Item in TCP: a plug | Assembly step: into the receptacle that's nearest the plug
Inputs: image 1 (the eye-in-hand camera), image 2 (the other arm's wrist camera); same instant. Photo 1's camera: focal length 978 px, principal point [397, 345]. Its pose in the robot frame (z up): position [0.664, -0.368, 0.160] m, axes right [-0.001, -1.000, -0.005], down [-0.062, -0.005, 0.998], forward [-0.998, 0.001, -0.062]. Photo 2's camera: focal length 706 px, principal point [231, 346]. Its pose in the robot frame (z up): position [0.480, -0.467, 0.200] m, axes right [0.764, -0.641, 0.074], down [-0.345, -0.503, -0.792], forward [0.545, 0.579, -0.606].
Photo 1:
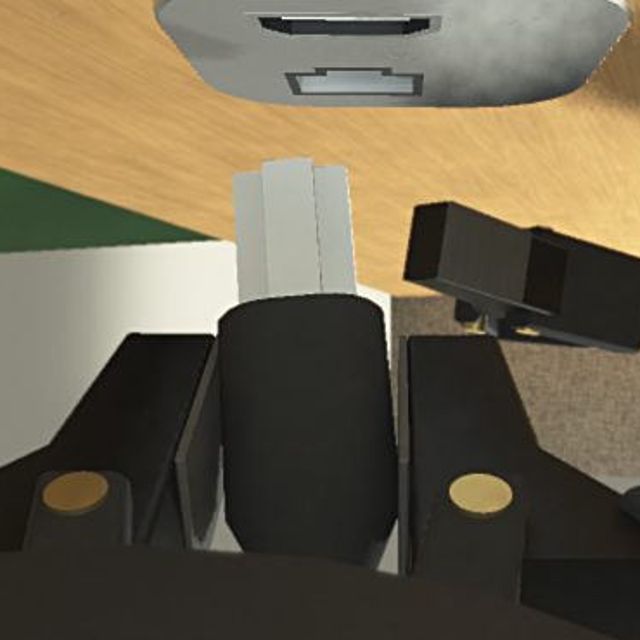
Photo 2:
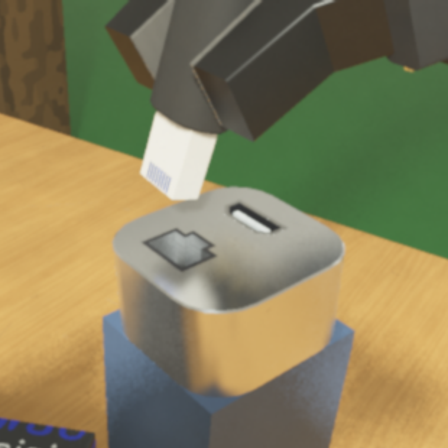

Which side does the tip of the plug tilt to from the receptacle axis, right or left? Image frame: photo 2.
left

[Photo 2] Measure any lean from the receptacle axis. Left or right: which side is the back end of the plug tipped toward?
Right

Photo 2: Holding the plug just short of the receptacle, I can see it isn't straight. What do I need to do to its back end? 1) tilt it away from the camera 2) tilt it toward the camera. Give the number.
2

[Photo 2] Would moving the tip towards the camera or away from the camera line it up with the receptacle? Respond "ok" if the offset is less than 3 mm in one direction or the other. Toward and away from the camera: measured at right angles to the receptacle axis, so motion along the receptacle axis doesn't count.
towards

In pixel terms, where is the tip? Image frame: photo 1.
[292, 181]

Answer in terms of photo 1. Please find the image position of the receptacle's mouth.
[355, 84]

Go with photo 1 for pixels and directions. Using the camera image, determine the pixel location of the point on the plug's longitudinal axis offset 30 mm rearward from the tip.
[311, 463]

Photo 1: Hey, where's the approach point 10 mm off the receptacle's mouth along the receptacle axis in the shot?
[355, 177]

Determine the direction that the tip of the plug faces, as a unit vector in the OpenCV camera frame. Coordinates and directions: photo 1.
[-0.09, -0.95, 0.29]

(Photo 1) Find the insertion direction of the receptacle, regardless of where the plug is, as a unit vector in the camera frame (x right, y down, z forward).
[0.01, -1.00, -0.02]

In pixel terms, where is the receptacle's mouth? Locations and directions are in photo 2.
[178, 249]

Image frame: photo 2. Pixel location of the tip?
[168, 187]

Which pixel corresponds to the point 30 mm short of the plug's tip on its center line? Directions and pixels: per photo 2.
[210, 39]

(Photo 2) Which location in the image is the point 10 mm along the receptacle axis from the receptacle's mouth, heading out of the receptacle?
[177, 206]

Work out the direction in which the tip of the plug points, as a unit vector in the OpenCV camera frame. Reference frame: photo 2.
[-0.31, 0.80, 0.52]

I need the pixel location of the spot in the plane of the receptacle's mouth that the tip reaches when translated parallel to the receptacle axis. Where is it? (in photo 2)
[170, 232]

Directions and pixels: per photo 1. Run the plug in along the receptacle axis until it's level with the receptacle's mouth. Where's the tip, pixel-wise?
[292, 78]

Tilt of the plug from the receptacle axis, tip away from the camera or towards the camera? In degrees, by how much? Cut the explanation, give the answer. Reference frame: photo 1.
away, 18.2°

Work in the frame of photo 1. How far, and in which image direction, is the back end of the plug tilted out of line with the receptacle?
4.1° to the right

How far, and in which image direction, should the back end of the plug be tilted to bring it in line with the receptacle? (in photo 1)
4.1° to the left
